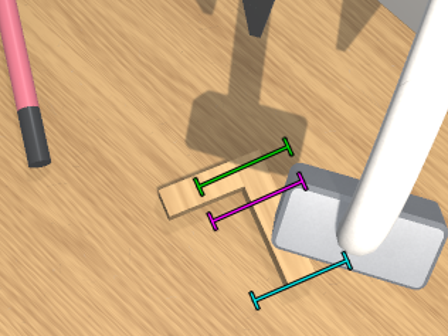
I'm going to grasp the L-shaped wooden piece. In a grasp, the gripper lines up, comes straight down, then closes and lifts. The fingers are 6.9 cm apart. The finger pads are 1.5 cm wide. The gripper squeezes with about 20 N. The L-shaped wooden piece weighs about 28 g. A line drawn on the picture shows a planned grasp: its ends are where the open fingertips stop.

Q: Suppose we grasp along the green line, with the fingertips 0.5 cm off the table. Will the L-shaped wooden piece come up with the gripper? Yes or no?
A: No
